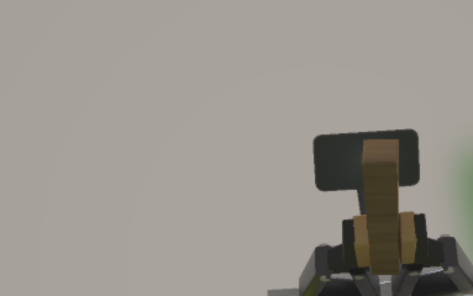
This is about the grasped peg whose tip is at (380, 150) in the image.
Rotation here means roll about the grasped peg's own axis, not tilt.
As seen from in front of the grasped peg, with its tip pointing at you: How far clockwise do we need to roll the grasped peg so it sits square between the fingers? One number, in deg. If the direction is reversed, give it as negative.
-6
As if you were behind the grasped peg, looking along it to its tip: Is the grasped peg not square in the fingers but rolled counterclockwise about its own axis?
yes
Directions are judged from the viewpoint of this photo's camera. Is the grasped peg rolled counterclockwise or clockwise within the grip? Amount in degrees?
clockwise, 6°
